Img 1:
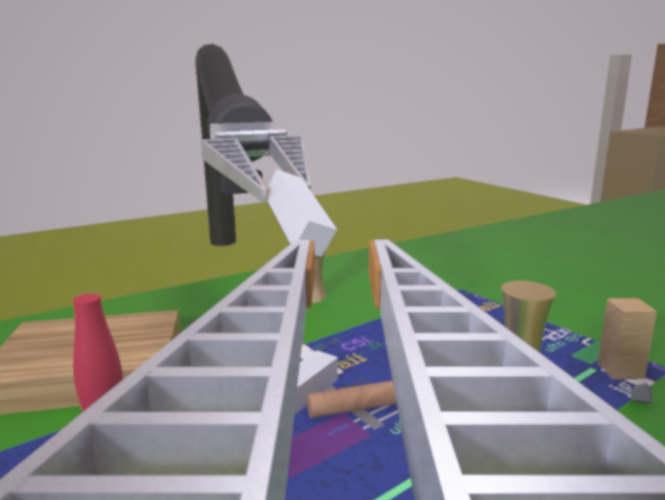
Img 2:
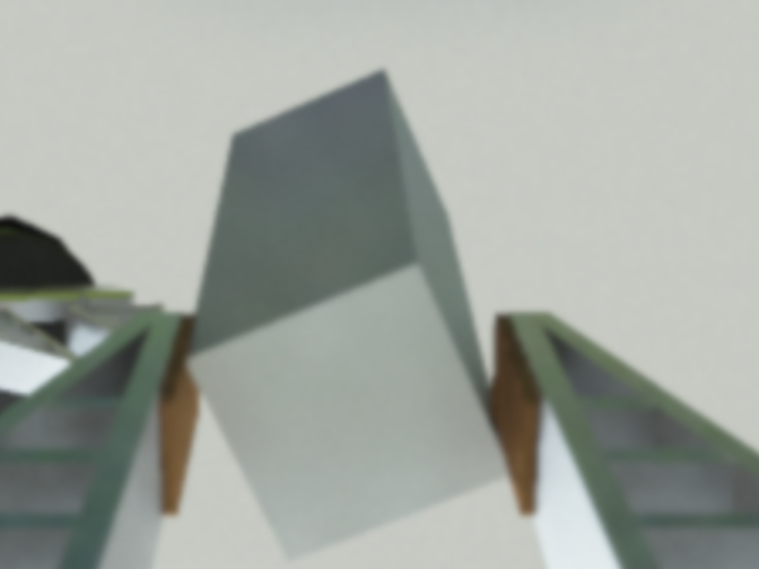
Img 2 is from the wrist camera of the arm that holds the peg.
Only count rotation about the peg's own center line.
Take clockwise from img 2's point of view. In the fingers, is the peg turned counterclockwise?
Yes
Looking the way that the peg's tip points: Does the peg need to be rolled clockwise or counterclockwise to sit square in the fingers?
Clockwise
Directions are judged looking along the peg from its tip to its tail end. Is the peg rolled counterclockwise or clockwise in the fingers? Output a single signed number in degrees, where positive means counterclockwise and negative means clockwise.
-24
